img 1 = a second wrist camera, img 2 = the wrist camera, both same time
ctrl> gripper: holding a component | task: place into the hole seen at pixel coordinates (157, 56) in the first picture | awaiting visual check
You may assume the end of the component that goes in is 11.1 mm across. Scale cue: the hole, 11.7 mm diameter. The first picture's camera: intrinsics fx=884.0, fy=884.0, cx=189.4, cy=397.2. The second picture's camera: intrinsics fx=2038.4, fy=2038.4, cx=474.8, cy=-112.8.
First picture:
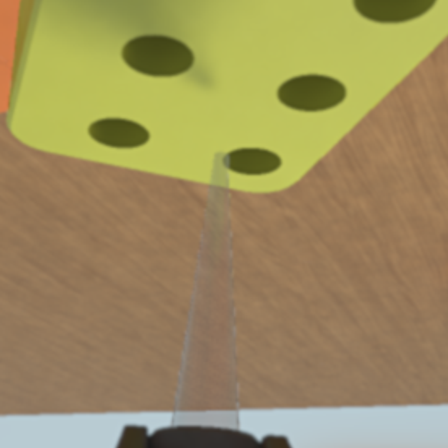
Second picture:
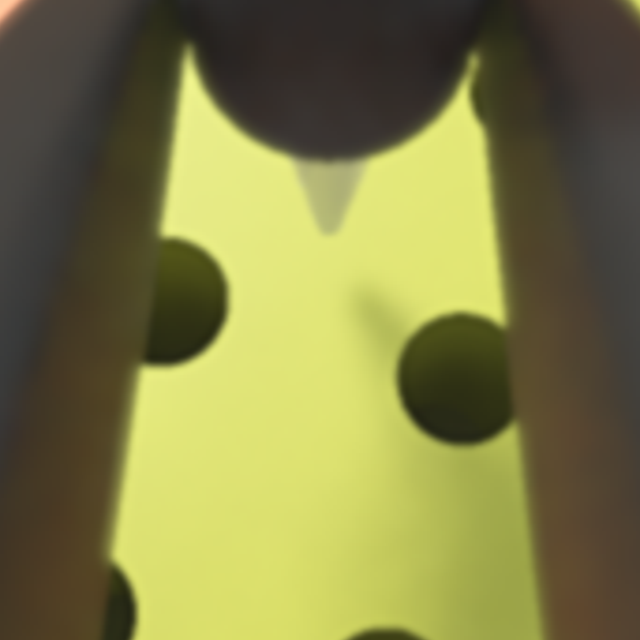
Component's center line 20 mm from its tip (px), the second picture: (330, 156)
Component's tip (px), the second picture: (329, 223)
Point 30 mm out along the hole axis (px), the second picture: (488, 303)
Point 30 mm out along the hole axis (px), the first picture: (144, 233)
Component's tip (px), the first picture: (221, 154)
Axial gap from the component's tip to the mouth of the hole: 10.3 mm

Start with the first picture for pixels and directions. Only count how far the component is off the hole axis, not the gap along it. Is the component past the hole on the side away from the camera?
Yes

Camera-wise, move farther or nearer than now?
Nearer

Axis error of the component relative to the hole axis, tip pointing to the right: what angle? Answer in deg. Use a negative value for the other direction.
0

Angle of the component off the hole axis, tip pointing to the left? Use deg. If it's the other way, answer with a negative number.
0
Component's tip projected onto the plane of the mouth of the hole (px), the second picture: (328, 252)

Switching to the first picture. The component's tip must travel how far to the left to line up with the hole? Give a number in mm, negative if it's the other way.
11.4

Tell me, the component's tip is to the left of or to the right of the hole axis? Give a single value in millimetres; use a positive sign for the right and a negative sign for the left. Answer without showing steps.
11.4
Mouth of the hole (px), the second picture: (462, 378)
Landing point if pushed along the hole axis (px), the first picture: (224, 99)
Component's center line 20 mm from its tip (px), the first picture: (214, 266)
